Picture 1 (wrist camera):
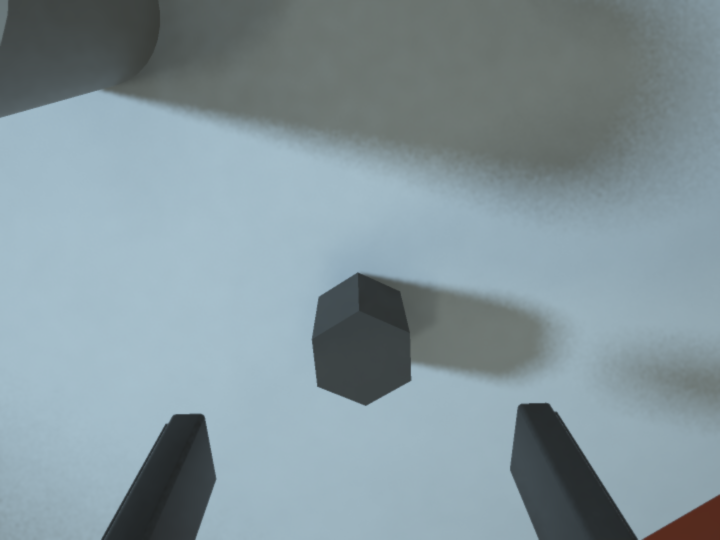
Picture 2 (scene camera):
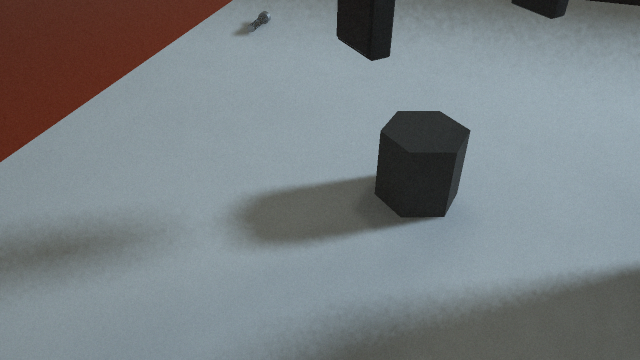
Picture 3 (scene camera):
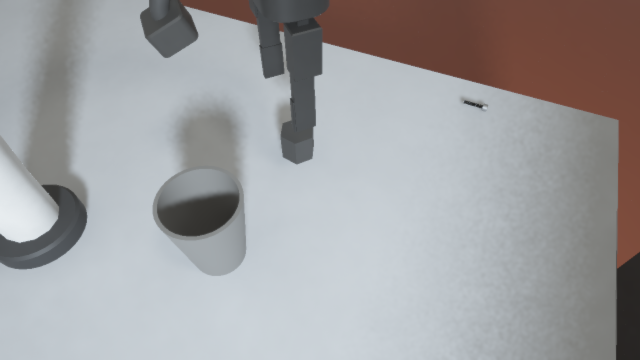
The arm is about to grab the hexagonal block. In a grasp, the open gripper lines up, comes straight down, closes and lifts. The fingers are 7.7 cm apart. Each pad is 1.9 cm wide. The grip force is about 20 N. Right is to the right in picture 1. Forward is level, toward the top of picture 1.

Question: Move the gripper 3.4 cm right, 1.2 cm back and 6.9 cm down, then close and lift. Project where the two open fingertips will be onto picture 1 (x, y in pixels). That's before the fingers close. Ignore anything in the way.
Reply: [348, 346] and [537, 341]

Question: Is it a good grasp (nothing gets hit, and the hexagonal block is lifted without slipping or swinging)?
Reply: No
